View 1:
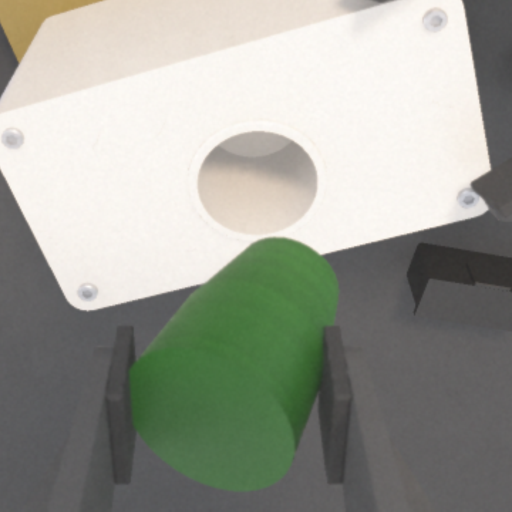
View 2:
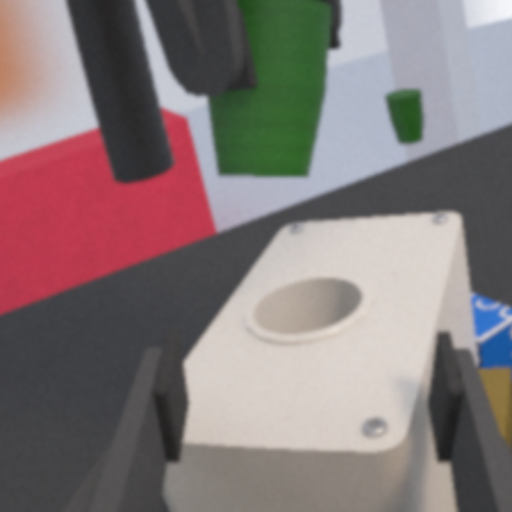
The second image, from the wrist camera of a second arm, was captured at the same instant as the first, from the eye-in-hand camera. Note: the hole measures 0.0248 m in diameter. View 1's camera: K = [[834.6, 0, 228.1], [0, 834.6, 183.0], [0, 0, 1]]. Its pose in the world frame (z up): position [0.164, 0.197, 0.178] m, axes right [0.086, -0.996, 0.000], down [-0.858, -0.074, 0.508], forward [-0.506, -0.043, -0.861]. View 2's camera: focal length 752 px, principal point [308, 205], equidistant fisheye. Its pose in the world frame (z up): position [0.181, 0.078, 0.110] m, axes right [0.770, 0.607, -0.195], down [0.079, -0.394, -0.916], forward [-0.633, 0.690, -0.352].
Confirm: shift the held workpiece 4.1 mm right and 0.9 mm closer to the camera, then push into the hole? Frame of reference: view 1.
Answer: No. That move goes the wrong way. Swing the held workpiece's tail end 22.3° right and 2.2° farther from the camera, pivoting on its leading end. Move the held workpiece 4.1 mm left and 0.9 mm closer to the camera. Then guide it straight in.
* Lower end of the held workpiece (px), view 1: [287, 282]
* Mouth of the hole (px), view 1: [257, 185]
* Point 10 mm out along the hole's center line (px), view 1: [259, 211]
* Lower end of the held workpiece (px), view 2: [263, 176]
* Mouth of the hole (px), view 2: [307, 304]
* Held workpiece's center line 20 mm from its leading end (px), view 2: [266, 78]
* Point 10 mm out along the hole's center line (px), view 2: [298, 264]
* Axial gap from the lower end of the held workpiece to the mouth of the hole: 32.0 mm
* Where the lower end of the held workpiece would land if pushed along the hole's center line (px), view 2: [295, 313]
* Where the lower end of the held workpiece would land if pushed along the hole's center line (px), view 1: [277, 187]
